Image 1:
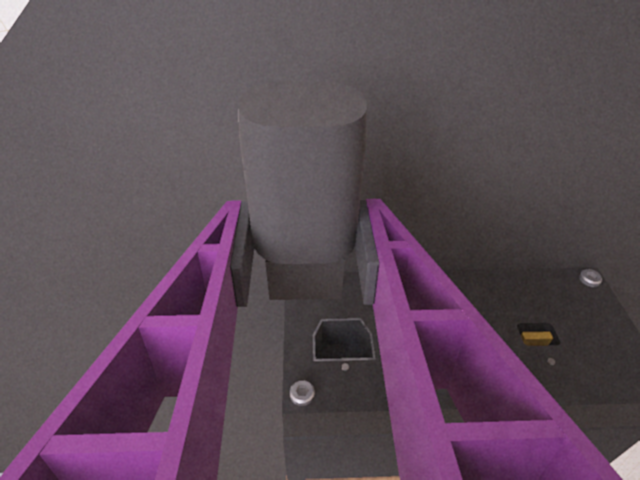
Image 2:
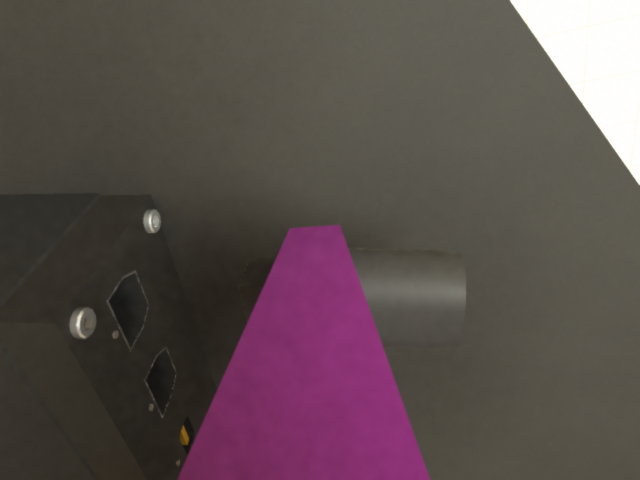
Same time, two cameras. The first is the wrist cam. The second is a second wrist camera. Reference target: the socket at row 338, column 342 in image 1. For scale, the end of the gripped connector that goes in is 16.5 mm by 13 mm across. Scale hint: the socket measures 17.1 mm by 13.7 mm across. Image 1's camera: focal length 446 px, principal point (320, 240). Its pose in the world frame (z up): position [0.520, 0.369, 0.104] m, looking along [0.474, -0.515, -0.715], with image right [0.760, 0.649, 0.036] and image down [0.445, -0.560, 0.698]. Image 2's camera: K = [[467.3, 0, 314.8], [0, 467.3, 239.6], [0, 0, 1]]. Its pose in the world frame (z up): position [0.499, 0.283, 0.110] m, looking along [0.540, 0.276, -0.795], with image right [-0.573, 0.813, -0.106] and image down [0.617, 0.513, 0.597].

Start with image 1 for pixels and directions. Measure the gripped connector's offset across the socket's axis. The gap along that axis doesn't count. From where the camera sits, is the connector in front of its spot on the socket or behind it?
in front
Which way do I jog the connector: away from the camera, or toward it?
away
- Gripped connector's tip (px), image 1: (305, 278)
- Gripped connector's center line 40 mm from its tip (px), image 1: (303, 131)
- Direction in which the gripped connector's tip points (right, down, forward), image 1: [-0.02, 0.70, 0.71]
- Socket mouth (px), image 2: (131, 306)
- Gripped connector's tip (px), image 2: (251, 293)
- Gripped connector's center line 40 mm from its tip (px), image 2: (431, 299)
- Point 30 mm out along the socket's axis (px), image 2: (241, 308)
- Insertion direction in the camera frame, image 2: [-0.99, 0.00, 0.13]
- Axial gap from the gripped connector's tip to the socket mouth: 35.9 mm
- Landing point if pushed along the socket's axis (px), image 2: (105, 291)
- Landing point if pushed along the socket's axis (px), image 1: (306, 357)
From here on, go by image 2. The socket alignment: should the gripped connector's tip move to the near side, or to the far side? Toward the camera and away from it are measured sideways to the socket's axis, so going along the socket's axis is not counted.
Far side
